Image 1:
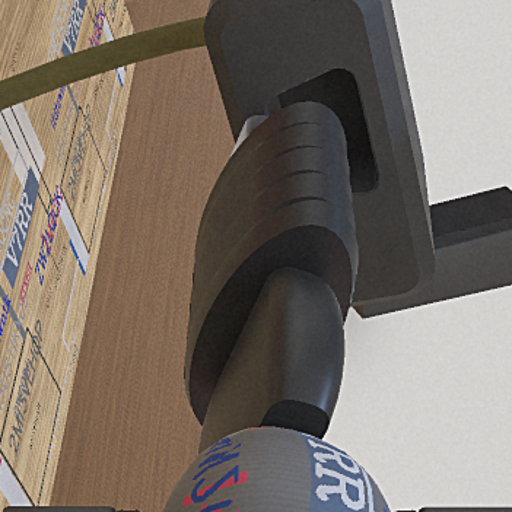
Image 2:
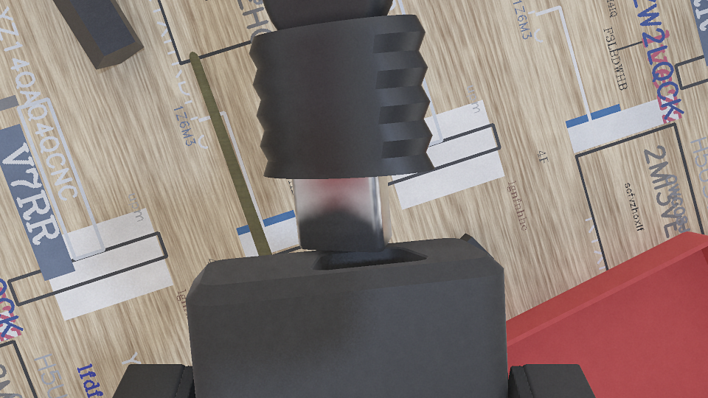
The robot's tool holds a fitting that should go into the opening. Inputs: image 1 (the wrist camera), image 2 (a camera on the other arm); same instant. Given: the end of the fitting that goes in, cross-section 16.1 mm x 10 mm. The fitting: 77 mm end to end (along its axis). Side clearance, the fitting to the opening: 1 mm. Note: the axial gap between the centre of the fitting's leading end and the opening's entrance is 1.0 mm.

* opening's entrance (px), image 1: [321, 139]
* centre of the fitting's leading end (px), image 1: [269, 161]
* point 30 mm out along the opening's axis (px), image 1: [316, 270]
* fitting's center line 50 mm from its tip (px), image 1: [267, 429]
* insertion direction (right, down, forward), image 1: [0.05, -0.51, 0.86]
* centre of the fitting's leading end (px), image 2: [351, 243]
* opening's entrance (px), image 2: [365, 256]
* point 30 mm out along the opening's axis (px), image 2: [353, 69]
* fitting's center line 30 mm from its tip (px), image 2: [334, 67]
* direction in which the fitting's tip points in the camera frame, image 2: [0.09, 0.98, 0.17]
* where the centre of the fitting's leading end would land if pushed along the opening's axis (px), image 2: [351, 249]
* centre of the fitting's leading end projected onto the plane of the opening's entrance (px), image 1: [269, 157]

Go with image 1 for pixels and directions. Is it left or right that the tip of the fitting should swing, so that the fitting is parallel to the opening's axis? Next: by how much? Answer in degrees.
right, 3 deg

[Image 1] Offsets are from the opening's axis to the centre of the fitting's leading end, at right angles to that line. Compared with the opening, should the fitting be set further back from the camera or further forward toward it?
Further forward

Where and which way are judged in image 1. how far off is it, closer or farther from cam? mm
farther, 3.3 mm

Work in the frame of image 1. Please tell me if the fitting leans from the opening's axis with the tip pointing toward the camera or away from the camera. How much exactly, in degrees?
toward, 1 deg

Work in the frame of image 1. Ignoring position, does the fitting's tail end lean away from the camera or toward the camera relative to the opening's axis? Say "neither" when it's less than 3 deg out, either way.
neither

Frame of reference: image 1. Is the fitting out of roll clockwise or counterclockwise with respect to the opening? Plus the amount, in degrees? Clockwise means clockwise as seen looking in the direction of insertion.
clockwise, 36 deg

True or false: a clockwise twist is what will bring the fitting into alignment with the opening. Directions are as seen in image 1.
False

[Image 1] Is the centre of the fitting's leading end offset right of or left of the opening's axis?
left

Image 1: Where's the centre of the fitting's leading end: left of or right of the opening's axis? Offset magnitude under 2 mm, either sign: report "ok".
left
